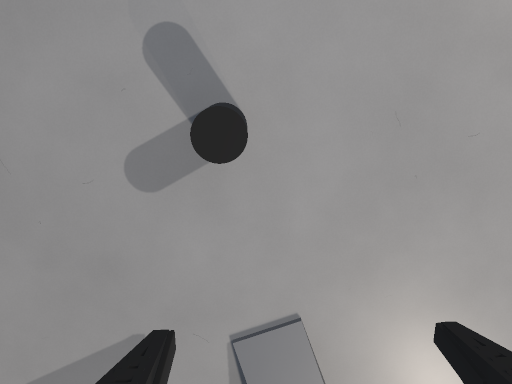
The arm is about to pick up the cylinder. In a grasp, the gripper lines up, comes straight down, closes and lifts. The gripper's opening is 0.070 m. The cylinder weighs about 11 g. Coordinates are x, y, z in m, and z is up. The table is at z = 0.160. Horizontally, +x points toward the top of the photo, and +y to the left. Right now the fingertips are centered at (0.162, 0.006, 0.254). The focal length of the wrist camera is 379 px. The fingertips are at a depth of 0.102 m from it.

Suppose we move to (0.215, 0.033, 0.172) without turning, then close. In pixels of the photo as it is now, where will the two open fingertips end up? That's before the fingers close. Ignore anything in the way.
(141, 115) and (300, 113)

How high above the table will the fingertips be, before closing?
0.012 m

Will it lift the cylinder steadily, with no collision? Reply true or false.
true
